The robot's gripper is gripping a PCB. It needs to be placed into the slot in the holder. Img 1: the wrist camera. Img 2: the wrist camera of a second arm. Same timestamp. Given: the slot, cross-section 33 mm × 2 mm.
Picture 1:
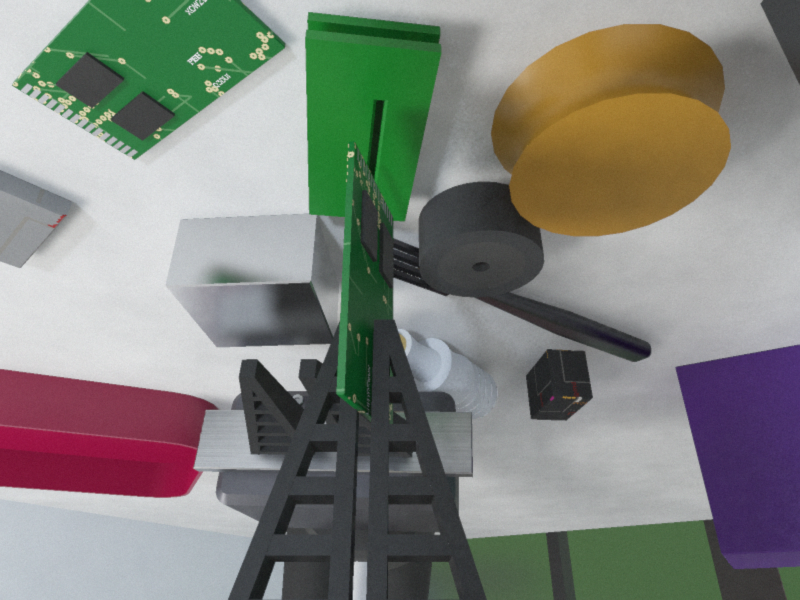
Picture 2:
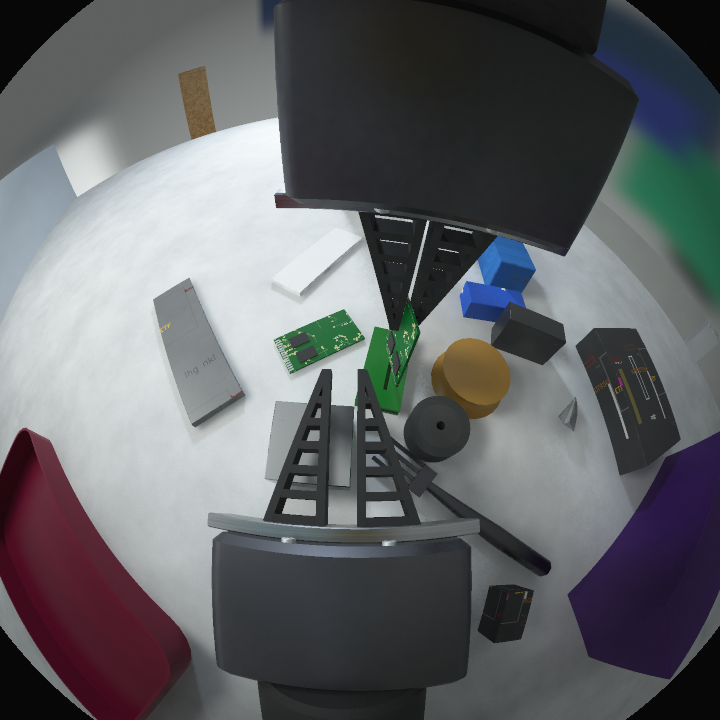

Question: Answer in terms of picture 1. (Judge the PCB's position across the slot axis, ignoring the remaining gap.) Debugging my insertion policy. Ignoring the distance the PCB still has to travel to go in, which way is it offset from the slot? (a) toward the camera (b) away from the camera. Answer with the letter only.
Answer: b
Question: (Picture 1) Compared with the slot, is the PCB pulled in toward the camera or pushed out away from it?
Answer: Pushed out
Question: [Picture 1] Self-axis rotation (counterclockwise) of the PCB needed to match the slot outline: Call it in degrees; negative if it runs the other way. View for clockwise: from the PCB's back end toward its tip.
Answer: -23
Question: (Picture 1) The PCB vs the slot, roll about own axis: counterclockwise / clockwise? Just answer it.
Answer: Counterclockwise
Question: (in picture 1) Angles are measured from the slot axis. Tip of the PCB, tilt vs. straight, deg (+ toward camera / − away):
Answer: 3°
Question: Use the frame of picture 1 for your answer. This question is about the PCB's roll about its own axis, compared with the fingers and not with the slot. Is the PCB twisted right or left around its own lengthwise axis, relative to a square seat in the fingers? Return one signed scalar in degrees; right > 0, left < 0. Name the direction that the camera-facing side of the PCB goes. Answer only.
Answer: -16
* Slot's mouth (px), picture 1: (374, 151)
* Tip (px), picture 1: (373, 183)
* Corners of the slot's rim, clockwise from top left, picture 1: (376, 101), (384, 102), (373, 192), (366, 191)
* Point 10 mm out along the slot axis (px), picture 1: (373, 180)
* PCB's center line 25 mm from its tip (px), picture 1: (371, 267)
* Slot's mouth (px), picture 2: (390, 367)
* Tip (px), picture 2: (391, 364)
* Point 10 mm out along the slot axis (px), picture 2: (392, 360)
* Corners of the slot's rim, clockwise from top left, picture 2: (392, 347), (395, 348), (387, 389), (384, 388)
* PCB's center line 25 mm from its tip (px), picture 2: (397, 344)
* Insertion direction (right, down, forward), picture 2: [-0.05, 0.51, 0.86]
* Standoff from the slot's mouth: 9 mm
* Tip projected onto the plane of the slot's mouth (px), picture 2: (389, 370)
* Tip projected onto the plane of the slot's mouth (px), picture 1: (373, 157)
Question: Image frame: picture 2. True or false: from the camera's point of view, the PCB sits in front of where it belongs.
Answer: True
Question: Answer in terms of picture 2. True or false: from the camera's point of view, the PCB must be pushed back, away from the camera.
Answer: True
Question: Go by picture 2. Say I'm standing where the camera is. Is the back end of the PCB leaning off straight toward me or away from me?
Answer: Toward
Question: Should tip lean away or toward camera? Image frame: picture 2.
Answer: toward
